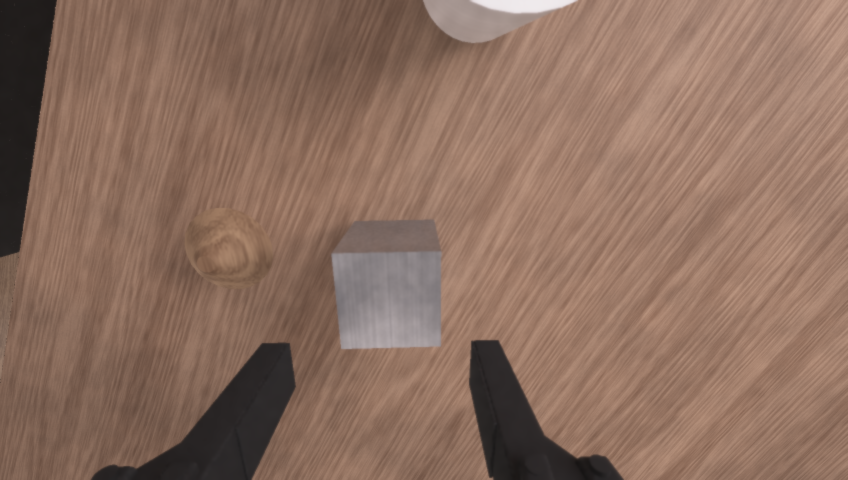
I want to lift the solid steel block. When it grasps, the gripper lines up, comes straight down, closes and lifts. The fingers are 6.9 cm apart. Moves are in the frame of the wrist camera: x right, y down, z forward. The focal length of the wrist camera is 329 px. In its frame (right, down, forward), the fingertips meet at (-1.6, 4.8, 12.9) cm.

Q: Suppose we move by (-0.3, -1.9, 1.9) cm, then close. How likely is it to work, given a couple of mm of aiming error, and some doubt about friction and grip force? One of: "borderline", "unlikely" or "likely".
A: likely
